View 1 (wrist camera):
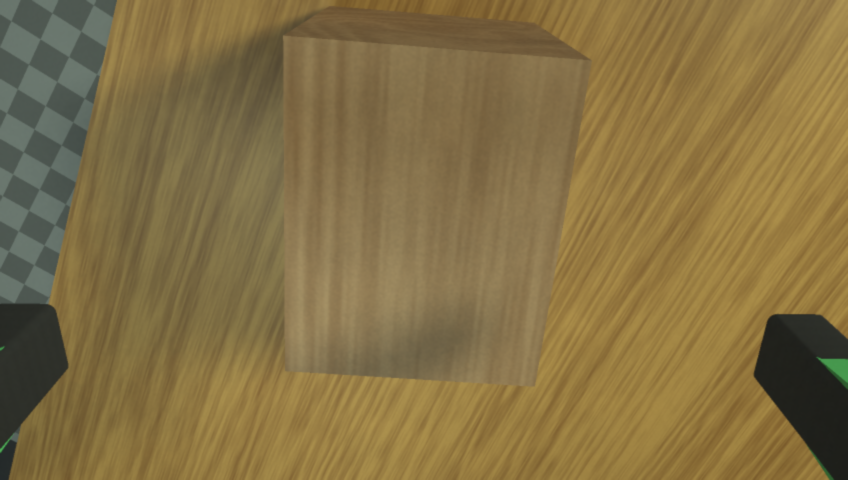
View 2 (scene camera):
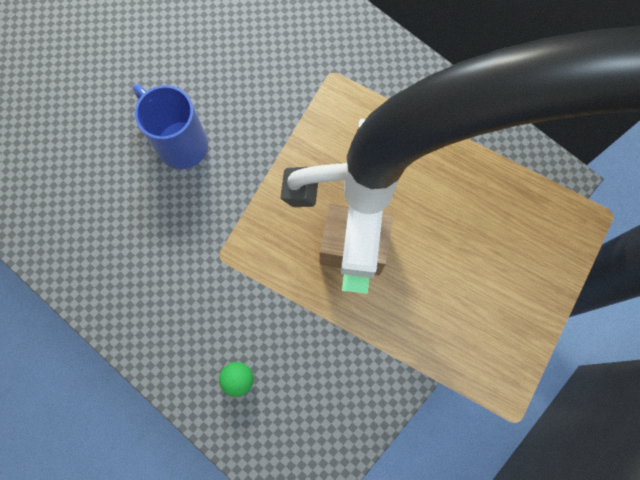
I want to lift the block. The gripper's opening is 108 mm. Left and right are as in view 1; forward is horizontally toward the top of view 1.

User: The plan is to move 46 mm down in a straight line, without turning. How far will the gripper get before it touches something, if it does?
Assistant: All the way
